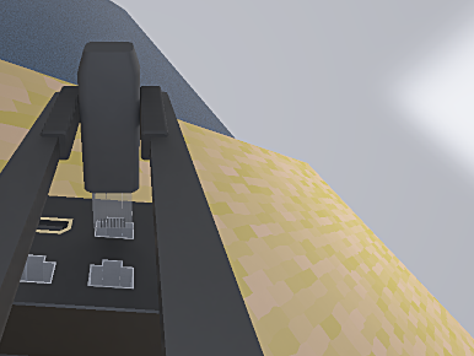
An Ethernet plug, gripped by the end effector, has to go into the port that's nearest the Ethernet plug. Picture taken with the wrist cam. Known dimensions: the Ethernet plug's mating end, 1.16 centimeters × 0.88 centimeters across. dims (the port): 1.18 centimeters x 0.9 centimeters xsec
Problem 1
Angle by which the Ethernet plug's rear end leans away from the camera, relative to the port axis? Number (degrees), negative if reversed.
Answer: 0.1
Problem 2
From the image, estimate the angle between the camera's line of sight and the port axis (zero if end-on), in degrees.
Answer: 49.0°
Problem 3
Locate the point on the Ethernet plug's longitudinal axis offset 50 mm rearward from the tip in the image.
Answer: x=109, y=68
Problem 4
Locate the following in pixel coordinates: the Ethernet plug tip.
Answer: x=113, y=221
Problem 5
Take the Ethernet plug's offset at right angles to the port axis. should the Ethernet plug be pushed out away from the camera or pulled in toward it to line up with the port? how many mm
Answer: pushed out away from the camera, 2.8 mm
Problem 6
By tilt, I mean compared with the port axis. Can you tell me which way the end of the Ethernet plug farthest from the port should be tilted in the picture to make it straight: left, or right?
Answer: Right
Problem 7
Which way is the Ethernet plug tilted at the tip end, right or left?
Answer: Right
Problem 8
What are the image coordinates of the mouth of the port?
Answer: x=114, y=229
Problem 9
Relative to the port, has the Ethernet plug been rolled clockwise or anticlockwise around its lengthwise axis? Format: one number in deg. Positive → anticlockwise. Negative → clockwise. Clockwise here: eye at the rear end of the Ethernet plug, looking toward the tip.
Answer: 0.0
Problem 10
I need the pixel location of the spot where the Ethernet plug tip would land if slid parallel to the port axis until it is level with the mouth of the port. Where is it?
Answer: x=112, y=235
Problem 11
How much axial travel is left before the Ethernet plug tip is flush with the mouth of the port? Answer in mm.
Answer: 5.5 mm
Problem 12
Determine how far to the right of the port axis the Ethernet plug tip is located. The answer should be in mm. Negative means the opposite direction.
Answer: -0.5
